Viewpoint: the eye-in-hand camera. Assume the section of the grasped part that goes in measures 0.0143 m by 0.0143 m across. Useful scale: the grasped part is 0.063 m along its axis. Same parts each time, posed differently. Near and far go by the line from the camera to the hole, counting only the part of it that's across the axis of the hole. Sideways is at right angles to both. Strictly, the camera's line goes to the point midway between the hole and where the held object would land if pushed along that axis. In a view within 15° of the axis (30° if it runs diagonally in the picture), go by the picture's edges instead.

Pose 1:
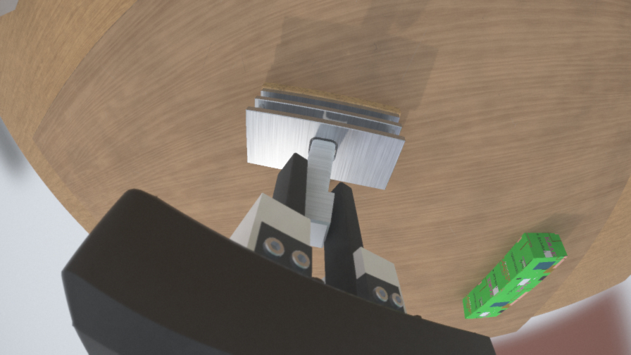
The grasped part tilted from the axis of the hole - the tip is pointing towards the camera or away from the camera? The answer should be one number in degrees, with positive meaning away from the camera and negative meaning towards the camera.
0

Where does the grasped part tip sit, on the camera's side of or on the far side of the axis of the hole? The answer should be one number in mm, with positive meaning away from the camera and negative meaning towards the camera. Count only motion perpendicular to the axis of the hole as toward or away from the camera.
-0.4

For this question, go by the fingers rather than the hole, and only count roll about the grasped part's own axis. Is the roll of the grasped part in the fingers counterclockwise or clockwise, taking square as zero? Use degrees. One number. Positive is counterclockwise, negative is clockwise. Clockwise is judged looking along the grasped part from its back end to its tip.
28

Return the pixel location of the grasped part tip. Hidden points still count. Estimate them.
[322, 150]

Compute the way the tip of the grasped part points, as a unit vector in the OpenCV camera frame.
[0.15, -0.66, 0.73]

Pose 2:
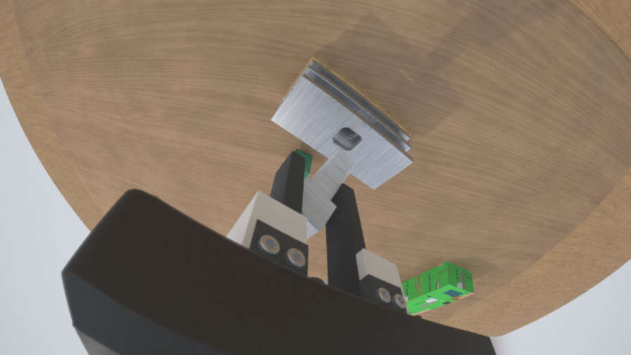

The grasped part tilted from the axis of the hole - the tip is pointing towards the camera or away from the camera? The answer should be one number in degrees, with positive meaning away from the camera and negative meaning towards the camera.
11

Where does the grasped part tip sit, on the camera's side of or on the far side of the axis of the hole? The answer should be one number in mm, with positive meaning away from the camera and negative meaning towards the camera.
2.2

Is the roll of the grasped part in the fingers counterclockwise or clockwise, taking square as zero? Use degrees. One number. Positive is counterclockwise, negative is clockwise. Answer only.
0

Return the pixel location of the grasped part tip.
[341, 163]

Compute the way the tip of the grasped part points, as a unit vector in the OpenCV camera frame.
[0.42, -0.47, 0.77]

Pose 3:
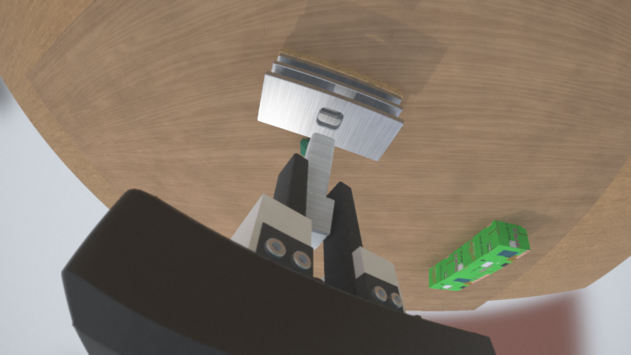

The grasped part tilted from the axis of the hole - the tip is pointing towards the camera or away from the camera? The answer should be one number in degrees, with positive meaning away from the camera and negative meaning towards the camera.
0

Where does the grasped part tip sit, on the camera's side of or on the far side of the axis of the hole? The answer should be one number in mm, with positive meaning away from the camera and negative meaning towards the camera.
-2.5

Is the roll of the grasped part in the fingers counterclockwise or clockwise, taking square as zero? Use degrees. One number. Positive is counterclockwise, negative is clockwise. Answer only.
16

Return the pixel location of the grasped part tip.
[321, 143]

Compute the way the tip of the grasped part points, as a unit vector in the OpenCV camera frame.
[0.16, -0.77, 0.62]

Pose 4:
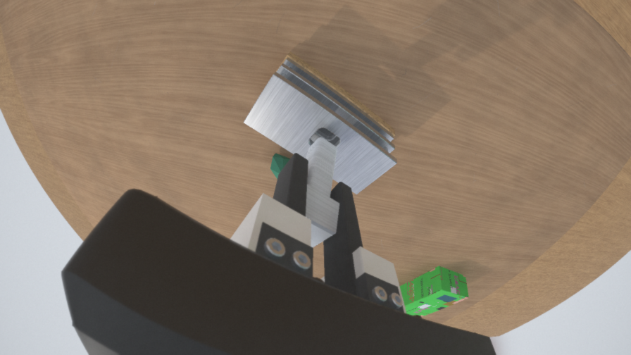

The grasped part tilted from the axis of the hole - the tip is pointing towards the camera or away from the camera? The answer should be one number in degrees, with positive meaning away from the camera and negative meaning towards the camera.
0

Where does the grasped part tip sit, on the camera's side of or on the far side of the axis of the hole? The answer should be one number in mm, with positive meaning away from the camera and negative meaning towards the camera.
0.0

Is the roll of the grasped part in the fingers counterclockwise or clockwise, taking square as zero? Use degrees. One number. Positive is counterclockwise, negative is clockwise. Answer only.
0

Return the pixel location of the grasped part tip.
[322, 149]

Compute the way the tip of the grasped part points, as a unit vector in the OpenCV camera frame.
[0.15, -0.68, 0.72]

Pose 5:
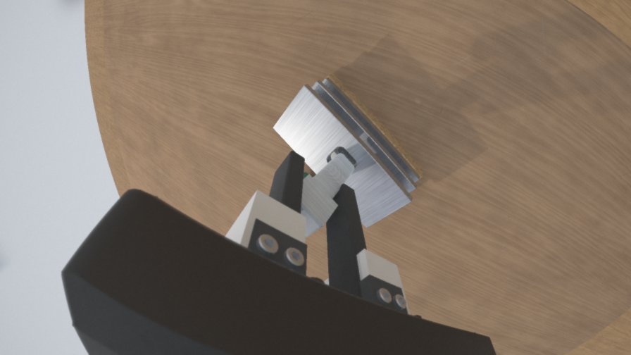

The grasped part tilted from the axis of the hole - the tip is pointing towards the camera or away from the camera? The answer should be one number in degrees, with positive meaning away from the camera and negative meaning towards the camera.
6

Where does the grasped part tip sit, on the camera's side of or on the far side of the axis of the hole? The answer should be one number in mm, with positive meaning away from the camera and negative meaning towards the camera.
1.2

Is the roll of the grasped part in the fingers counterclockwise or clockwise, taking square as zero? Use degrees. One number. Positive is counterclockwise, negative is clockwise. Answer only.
-3

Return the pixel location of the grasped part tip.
[341, 166]

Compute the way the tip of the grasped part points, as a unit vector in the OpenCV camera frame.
[0.41, -0.41, 0.81]

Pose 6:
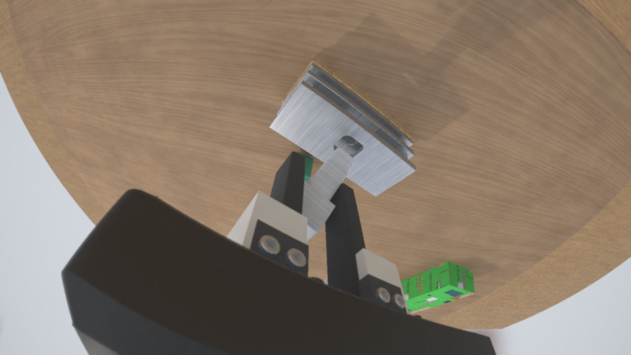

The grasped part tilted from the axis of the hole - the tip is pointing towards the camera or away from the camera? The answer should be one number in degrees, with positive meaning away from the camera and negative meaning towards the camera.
10

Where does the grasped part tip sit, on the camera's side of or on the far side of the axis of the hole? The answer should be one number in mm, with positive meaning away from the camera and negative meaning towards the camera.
-0.9

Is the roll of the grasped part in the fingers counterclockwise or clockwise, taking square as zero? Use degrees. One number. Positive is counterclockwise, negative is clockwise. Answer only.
6

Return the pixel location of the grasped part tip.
[341, 160]

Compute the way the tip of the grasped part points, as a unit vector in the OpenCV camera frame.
[0.43, -0.52, 0.74]
